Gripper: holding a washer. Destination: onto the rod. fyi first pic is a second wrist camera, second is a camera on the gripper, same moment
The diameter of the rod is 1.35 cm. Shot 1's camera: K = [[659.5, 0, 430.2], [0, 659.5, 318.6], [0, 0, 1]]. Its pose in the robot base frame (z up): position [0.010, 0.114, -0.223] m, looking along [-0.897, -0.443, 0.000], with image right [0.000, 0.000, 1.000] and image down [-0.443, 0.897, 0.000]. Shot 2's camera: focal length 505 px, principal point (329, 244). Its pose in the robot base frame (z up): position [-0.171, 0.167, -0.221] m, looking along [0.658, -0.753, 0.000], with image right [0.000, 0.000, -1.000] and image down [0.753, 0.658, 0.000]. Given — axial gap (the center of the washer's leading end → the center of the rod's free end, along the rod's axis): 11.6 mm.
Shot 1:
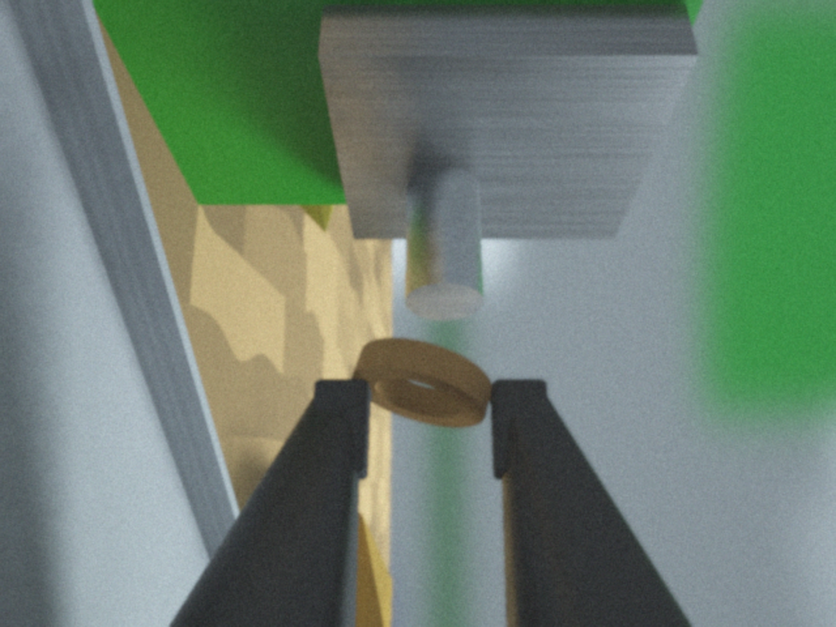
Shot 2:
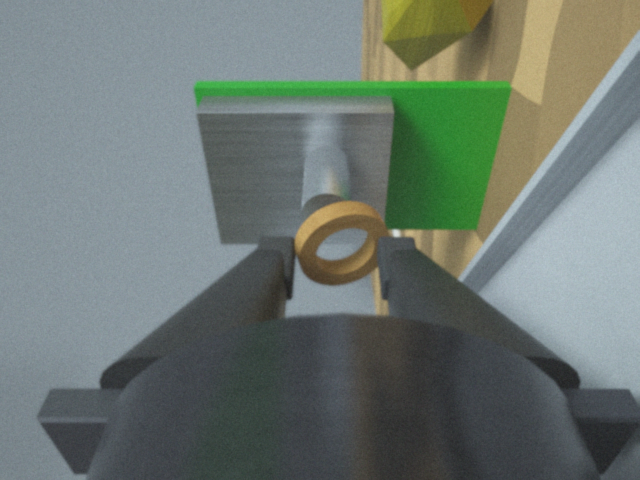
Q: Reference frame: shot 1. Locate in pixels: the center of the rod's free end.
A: (444, 302)

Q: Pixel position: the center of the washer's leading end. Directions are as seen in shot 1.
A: (426, 370)

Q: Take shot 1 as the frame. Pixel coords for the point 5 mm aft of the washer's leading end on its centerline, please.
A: (417, 398)

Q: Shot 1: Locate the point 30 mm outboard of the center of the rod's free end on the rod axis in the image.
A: (446, 480)

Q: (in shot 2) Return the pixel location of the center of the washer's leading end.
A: (339, 237)

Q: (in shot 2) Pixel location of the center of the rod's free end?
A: (327, 214)

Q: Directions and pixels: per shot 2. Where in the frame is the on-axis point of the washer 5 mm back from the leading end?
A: (345, 251)

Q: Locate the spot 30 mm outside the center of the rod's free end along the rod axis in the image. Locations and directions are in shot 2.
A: (326, 299)

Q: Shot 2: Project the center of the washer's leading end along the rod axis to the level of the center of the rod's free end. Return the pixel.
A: (338, 208)

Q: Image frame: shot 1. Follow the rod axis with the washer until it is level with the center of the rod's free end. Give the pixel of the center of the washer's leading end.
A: (426, 307)

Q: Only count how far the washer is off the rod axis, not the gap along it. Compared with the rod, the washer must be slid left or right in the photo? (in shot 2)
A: Left

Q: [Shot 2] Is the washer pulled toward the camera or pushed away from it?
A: pulled

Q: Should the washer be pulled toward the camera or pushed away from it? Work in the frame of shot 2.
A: pushed

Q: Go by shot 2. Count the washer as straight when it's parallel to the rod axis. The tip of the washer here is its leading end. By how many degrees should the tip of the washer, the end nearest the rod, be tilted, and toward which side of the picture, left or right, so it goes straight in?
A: 16° to the right
